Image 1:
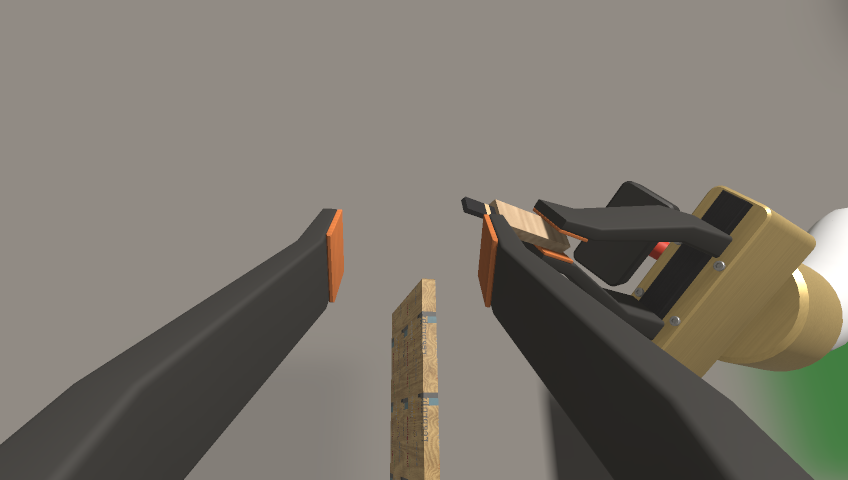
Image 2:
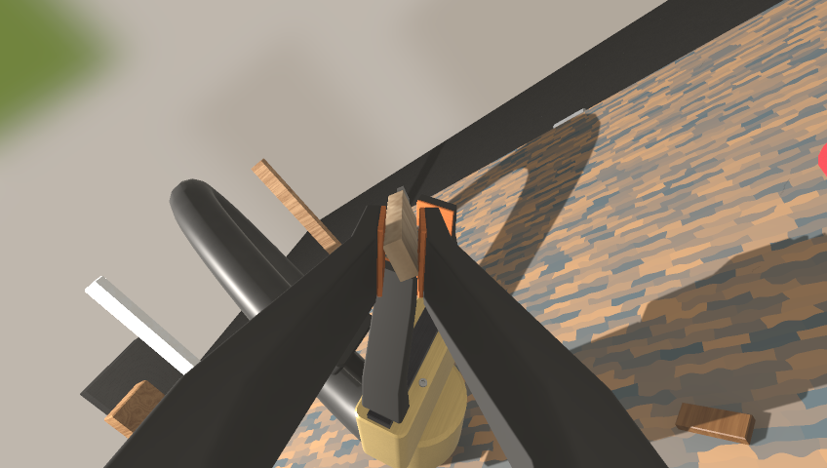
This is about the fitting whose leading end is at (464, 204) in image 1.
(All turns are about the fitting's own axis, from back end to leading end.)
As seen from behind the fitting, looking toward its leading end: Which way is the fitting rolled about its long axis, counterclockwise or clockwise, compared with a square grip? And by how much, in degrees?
26° counterclockwise
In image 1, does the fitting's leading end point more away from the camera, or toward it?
Toward
